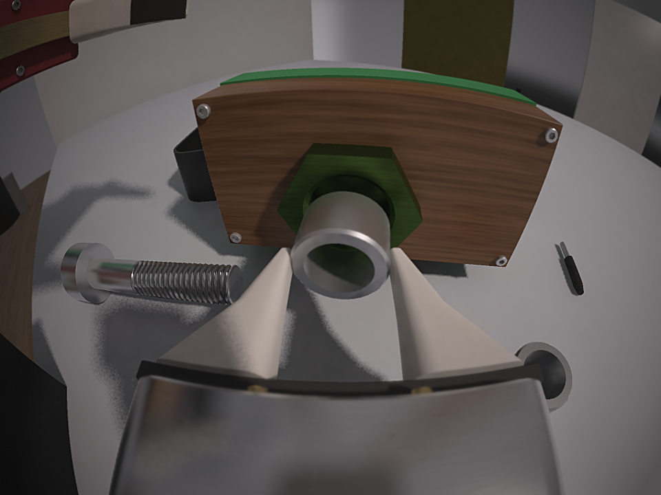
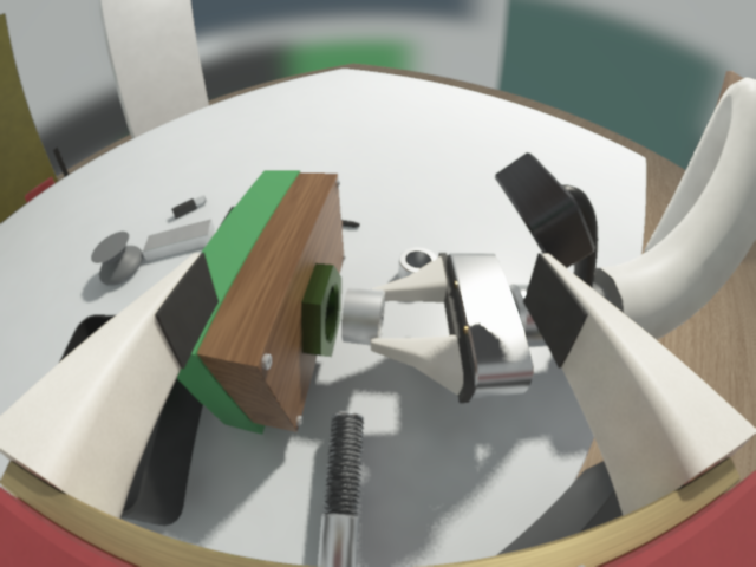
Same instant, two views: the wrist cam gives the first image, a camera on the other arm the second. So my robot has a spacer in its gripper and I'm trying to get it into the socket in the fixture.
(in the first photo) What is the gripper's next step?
It's lined up and straight, so slide it straight in.
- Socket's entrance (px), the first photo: (348, 215)
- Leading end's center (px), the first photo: (345, 228)
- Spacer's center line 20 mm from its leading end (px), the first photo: (339, 267)
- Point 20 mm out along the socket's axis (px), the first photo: (342, 249)
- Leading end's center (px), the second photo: (346, 315)
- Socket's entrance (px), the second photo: (332, 313)
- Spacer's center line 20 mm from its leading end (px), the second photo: (380, 318)
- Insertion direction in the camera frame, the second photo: [-0.99, -0.09, 0.11]
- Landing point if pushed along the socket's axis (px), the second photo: (332, 313)
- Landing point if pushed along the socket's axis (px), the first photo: (348, 215)
